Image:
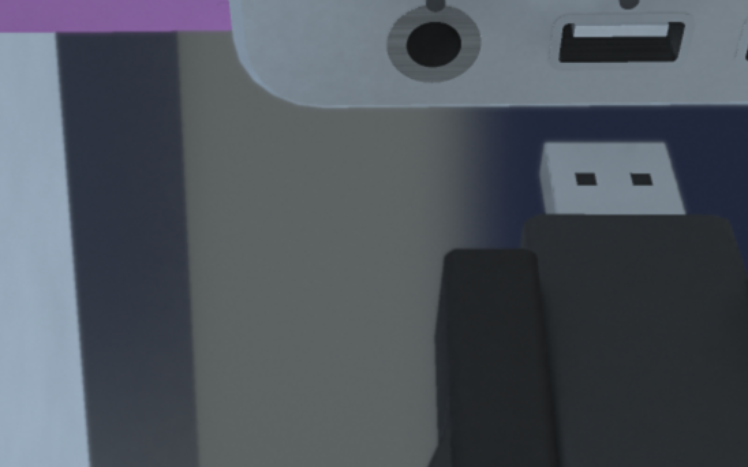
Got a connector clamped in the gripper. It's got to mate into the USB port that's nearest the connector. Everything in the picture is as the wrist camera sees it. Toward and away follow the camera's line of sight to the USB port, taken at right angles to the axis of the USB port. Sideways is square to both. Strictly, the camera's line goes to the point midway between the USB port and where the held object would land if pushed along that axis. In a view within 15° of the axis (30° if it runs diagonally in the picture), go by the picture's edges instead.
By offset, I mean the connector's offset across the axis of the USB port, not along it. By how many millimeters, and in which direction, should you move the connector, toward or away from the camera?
4.6 mm toward the camera

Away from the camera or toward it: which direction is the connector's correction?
Toward the camera.

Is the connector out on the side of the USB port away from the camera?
Yes

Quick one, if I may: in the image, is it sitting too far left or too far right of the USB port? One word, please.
left
